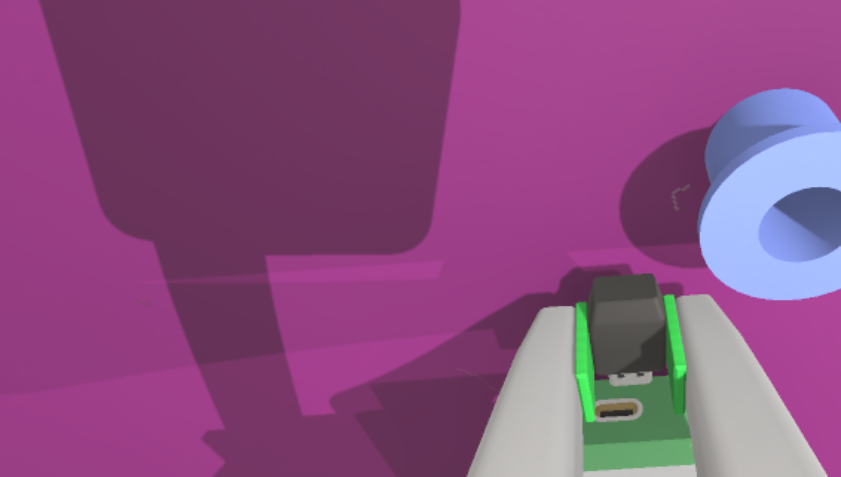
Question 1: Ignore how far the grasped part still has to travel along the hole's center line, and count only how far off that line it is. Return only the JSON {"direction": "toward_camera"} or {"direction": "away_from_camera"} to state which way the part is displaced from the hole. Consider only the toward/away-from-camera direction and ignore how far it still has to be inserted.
{"direction": "away_from_camera"}
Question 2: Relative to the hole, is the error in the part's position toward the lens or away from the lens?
Away from the lens
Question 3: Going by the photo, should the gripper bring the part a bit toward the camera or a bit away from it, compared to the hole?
A bit toward the camera, 1.0 mm.
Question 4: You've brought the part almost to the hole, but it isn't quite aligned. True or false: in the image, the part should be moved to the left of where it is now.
True
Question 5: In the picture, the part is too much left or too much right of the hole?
Too much right
